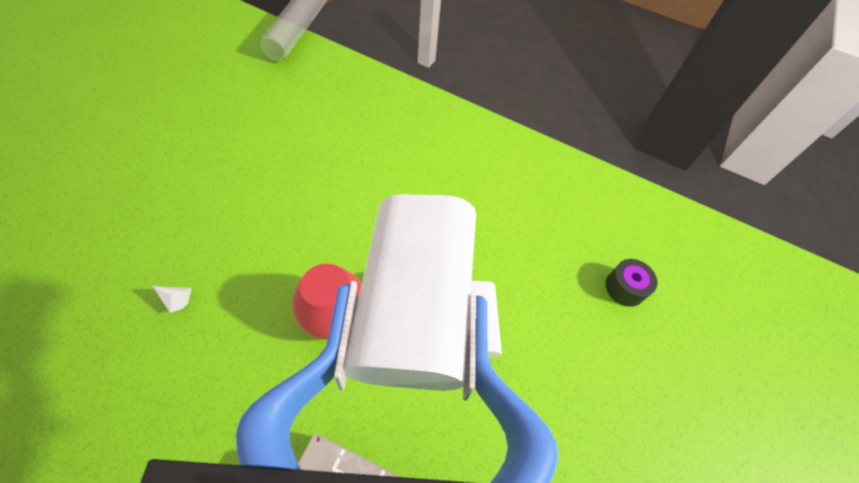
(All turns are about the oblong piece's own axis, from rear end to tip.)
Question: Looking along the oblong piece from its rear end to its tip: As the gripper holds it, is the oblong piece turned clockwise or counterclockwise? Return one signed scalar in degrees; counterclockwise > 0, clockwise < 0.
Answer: +10
